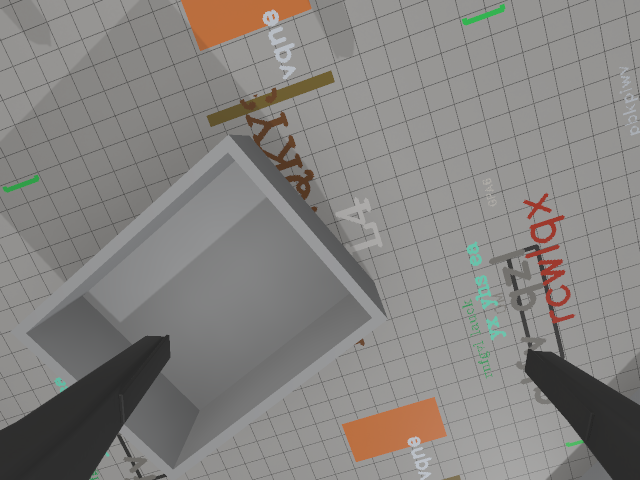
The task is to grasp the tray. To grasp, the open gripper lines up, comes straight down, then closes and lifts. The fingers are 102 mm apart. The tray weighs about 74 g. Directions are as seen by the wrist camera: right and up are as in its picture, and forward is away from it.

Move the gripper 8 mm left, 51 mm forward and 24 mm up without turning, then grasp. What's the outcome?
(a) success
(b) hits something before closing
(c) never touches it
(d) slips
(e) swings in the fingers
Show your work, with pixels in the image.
Open fingertips: (194, 256) and (445, 266)
Their height above the table: 16 mm
Way in: clear.
The fingers overlap it by 24 mm from their tips.
Width at the pads: 12 mm
Once gripped, the pads press on it head-on.
Weight: about 74 g
Center of mass: (215, 299), 57 mm horizontally from the middle of where it's gripped
The pads can hold that.
Answer: a
